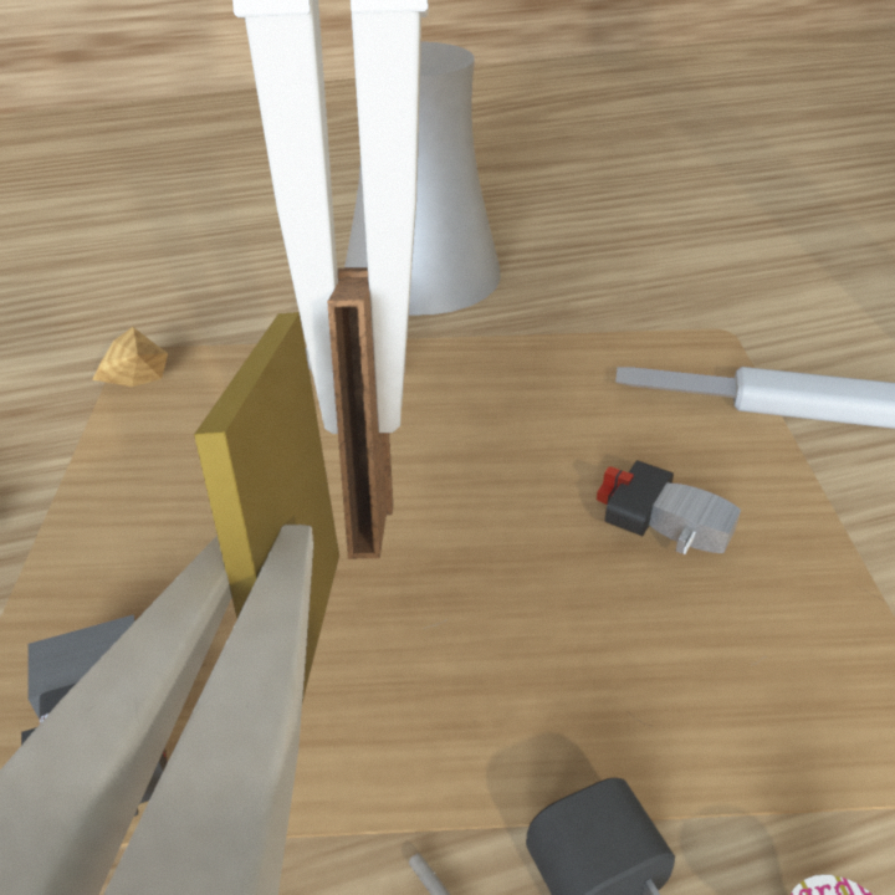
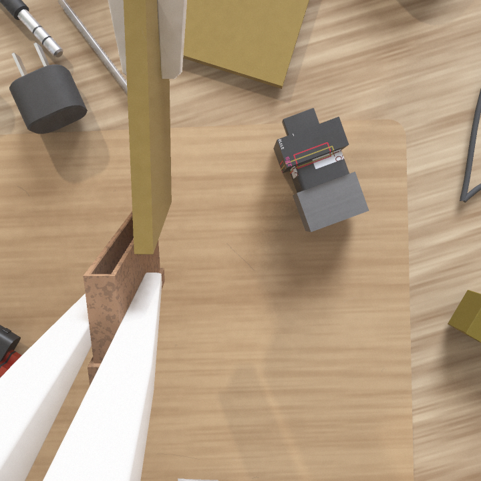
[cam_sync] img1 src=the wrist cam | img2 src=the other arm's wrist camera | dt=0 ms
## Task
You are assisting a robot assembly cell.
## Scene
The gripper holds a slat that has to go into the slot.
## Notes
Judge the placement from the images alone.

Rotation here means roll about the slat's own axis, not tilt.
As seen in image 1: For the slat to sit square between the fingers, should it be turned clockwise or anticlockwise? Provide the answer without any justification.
clockwise
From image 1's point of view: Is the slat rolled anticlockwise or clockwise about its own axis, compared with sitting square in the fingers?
anticlockwise
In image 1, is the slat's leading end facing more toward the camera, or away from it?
away
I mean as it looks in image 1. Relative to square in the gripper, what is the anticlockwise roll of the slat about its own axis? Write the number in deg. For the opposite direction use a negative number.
3
